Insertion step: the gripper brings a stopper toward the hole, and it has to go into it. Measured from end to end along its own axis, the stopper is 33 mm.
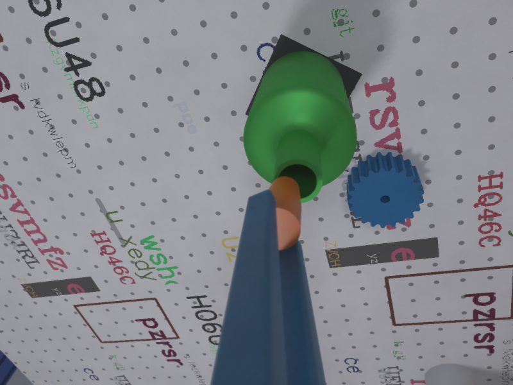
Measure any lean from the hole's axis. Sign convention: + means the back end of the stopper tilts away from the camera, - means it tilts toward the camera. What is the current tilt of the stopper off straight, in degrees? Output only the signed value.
-4
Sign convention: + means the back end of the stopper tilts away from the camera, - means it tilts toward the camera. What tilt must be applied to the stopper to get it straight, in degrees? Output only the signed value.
+4
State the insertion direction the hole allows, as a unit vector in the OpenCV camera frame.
[0.11, -0.48, 0.87]
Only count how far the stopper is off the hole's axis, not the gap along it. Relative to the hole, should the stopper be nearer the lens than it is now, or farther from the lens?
Nearer
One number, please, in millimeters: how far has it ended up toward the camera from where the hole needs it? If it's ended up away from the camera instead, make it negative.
-3.2 mm
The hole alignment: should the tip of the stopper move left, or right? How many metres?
0.0049 m right
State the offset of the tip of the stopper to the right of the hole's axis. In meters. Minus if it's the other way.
-0.0049
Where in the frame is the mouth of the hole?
(297, 182)
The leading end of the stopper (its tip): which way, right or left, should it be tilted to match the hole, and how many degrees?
Left, 2°
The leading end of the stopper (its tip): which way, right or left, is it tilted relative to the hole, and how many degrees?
Right, 2°
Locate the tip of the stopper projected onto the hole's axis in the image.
(297, 183)
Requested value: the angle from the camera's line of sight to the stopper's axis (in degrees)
25
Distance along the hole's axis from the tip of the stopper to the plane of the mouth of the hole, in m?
0.0016 m
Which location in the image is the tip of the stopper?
(284, 189)
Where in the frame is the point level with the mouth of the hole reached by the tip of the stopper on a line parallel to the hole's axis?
(284, 187)
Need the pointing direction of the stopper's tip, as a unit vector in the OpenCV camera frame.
[0.15, -0.42, 0.90]
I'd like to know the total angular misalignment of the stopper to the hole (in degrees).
5
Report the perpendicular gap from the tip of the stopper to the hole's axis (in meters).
0.0059
